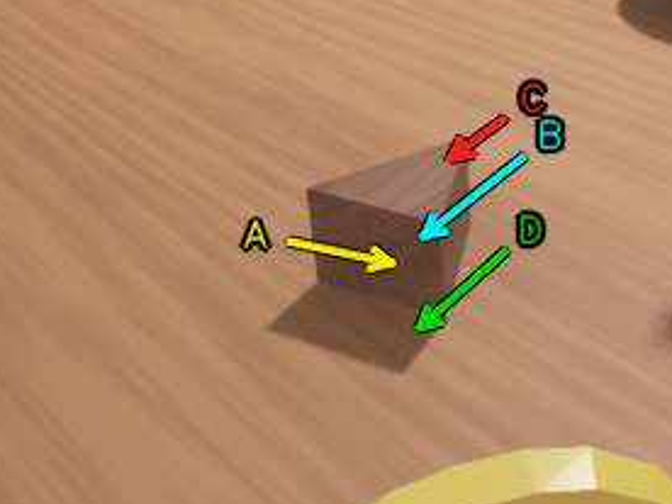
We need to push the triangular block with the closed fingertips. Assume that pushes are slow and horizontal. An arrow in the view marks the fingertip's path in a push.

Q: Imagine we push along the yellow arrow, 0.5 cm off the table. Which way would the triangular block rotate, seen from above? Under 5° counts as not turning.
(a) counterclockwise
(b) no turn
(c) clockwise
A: a
